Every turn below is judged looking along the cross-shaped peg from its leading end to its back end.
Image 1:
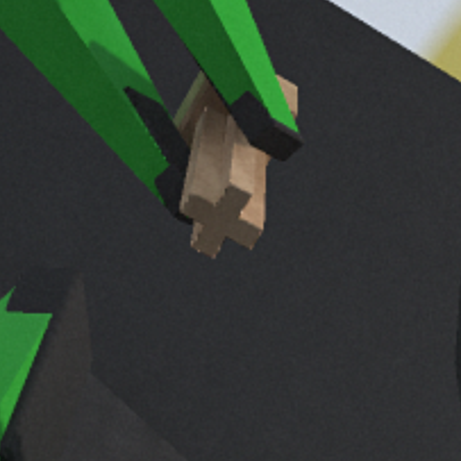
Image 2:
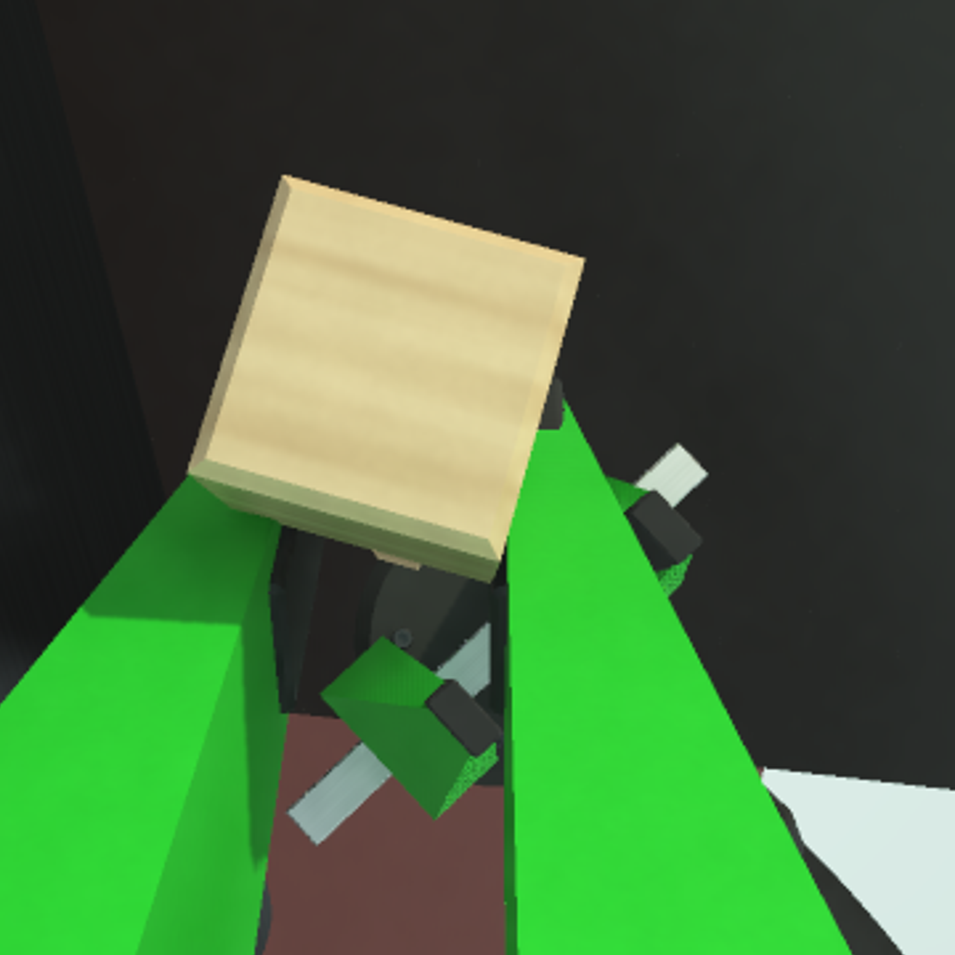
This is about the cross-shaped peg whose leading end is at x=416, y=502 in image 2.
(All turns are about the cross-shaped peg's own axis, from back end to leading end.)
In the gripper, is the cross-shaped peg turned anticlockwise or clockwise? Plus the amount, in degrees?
15 degrees anticlockwise
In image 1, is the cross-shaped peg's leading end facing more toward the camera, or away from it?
Toward
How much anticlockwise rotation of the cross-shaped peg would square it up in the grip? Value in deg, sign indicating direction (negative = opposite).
-15
